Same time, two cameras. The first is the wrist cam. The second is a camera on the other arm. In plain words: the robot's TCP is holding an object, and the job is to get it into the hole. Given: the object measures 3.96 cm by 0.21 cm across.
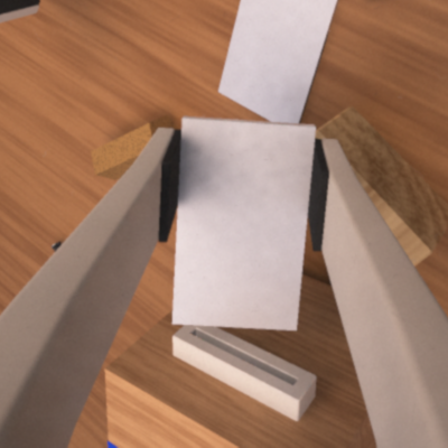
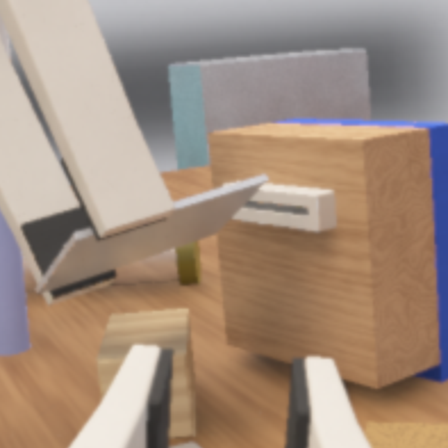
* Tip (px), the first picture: (234, 325)
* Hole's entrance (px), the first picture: (242, 354)
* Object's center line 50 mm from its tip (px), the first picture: (245, 180)
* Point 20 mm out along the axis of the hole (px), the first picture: (243, 303)
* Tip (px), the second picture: (239, 205)
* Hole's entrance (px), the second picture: (267, 207)
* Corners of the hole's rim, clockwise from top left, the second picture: (230, 198), (307, 207), (308, 216), (231, 206)
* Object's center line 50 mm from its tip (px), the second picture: (109, 247)
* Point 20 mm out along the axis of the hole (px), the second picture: (219, 217)
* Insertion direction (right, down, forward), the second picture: [0.76, -0.16, 0.63]
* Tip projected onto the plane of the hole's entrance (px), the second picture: (269, 199)
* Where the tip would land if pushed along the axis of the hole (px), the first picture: (233, 358)

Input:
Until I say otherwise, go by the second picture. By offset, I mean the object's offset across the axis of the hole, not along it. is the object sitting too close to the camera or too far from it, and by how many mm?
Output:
too close to the camera, 1.8 mm

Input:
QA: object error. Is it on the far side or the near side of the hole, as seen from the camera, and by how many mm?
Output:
Near side, 1.8 mm

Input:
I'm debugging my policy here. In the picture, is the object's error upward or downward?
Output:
Upward

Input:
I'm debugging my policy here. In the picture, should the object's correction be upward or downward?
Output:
Downward

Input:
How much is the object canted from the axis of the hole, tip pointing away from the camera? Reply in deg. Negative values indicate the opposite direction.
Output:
-1

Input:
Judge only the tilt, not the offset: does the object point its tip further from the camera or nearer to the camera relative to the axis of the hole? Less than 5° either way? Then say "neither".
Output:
neither

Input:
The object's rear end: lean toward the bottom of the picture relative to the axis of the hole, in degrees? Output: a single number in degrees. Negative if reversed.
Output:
5

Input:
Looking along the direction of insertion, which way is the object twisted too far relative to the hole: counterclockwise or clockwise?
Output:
counterclockwise

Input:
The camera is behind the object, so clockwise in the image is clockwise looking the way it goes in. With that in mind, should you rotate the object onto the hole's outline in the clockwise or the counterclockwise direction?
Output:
Rotate it in the clockwise direction.
